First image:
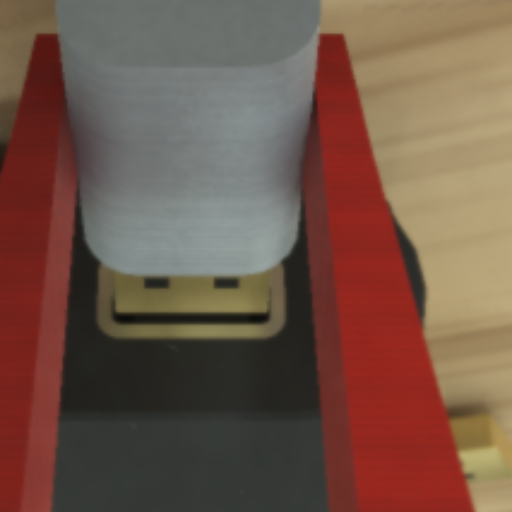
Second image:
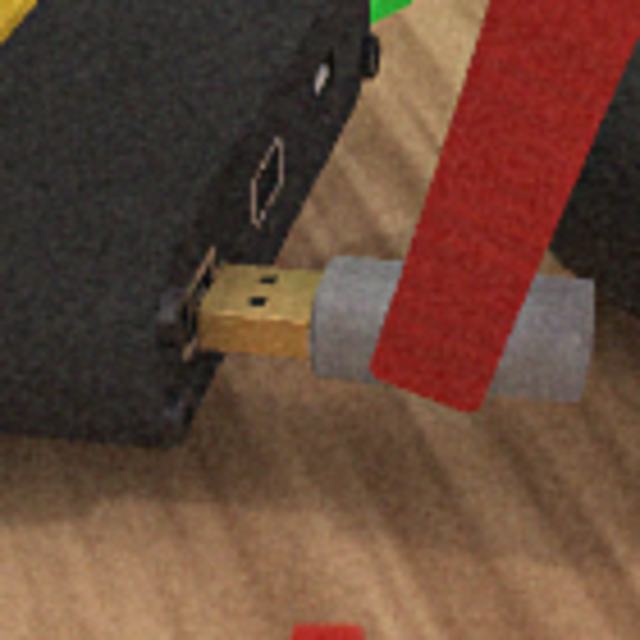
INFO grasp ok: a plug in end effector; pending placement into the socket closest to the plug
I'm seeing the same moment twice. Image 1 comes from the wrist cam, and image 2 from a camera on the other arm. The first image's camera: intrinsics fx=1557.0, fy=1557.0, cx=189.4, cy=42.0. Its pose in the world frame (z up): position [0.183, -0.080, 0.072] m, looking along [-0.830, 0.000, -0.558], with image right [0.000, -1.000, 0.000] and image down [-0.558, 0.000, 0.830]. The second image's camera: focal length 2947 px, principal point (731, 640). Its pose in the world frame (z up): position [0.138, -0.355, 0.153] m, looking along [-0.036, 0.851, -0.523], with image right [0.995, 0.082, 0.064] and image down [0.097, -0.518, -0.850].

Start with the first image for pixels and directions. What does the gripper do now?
It's lined up and straight, so push it straight in.
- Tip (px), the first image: (191, 288)
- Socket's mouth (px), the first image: (191, 294)
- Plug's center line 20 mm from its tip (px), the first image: (190, 163)
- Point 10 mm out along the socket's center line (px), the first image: (191, 237)
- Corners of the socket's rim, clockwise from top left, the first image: (113, 265), (269, 265), (270, 324), (111, 324)
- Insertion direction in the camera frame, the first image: [0.00, 0.56, 0.83]
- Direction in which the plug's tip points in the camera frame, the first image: [0.01, 0.56, 0.83]
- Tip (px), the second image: (209, 305)
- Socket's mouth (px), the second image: (199, 303)
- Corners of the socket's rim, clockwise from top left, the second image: (212, 256), (213, 300), (185, 352), (183, 306)
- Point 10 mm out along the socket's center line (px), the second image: (294, 312)
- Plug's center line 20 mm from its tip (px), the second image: (399, 323)
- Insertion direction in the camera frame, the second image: [-0.99, -0.10, 0.04]
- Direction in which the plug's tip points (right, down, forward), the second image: [-0.99, -0.10, 0.03]
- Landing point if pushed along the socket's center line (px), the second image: (199, 304)
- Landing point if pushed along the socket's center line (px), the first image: (191, 293)
